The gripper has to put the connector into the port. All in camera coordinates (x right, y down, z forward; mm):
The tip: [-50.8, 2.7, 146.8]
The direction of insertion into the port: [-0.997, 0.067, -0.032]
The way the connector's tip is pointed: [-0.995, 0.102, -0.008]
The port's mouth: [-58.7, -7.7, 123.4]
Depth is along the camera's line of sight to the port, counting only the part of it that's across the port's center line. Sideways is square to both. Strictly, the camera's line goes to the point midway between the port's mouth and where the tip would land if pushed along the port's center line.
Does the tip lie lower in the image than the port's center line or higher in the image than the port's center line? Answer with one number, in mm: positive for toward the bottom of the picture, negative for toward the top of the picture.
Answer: 12.0
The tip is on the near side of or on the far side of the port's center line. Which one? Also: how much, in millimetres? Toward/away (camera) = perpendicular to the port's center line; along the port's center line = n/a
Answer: 22.7 mm to the far side
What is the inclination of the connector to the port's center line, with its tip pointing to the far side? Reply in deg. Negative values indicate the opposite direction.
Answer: 1
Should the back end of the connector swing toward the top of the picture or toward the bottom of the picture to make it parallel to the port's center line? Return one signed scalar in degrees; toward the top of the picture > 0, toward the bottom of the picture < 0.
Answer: -2
